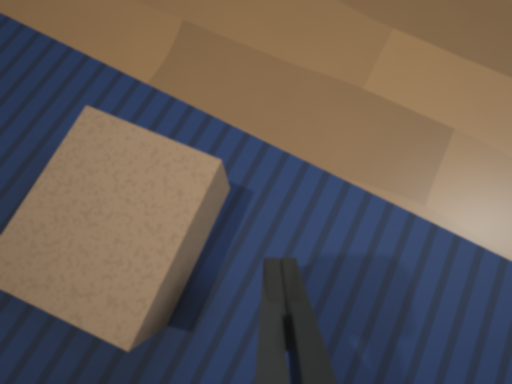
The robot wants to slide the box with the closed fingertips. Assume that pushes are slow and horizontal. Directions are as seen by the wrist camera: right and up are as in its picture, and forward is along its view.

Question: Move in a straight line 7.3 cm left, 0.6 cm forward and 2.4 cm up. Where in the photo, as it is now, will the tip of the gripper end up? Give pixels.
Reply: (101, 214)

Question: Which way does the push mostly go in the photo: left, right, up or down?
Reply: left

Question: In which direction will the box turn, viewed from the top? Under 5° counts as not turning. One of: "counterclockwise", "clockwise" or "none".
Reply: none

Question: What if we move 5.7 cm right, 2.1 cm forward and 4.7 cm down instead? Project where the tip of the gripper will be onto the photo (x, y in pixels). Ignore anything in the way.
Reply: (397, 363)
